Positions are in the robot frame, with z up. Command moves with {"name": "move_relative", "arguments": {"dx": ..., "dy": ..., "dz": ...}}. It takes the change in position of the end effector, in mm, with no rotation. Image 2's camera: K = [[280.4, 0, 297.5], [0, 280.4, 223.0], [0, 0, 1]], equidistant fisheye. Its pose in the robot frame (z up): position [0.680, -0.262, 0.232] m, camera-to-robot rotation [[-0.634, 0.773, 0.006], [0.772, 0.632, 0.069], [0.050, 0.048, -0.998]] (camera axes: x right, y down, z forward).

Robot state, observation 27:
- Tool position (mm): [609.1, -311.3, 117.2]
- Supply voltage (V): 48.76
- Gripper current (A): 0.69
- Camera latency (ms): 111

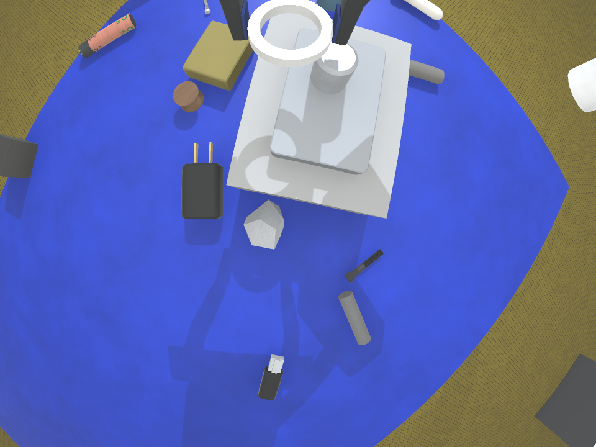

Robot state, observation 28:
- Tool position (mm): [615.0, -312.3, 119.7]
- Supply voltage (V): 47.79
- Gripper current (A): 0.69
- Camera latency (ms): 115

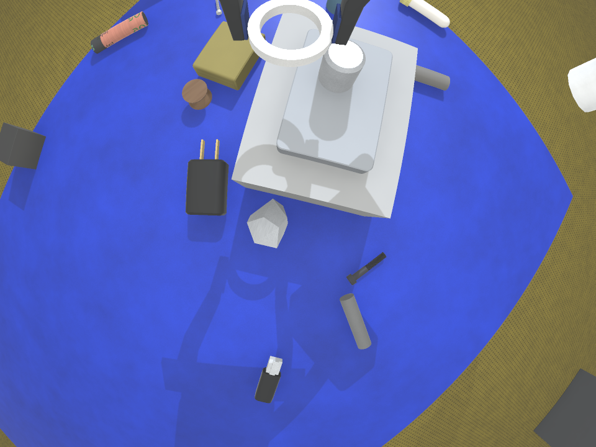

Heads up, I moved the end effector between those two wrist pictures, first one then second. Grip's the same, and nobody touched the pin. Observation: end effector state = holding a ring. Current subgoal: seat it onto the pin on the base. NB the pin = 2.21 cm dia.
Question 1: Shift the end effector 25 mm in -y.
{"name": "move_relative", "arguments": {"dx": 0.0, "dy": -25.0, "dz": 0.0}}
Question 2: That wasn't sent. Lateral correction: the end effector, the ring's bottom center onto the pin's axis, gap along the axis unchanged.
{"name": "move_relative", "arguments": {"dx": -17.6, "dy": 22.8, "dz": 0.0}}
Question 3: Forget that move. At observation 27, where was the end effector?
[609.1, -311.3, 117.2]
